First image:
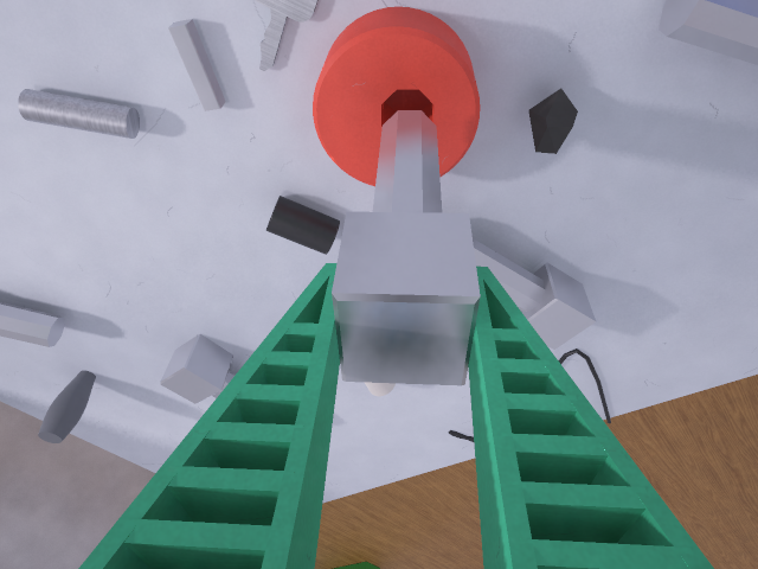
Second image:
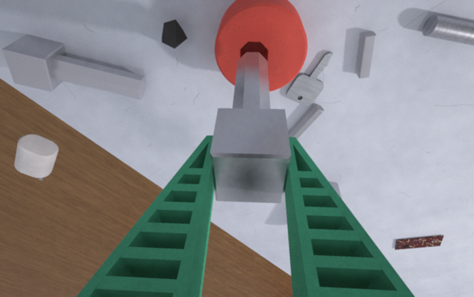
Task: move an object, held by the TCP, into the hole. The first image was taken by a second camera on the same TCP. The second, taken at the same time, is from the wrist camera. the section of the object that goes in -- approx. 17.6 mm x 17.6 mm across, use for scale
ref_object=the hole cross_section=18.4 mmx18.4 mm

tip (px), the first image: [409, 136]
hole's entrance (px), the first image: [407, 115]
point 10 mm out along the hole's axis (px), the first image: [407, 128]
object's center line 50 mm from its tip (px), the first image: [406, 226]
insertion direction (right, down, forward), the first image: [0.06, -0.68, 0.73]
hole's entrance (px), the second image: [253, 55]
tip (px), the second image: [252, 66]
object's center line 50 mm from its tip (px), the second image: [251, 116]
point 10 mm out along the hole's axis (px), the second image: [253, 63]
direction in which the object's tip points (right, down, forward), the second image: [0.06, -0.68, 0.73]
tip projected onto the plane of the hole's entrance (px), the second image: [252, 55]
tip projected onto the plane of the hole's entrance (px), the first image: [409, 116]
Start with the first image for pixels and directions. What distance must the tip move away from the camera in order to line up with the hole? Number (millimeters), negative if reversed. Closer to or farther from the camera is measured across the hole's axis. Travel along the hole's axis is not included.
-0.2
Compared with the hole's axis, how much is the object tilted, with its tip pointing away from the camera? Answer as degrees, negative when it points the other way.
0.0
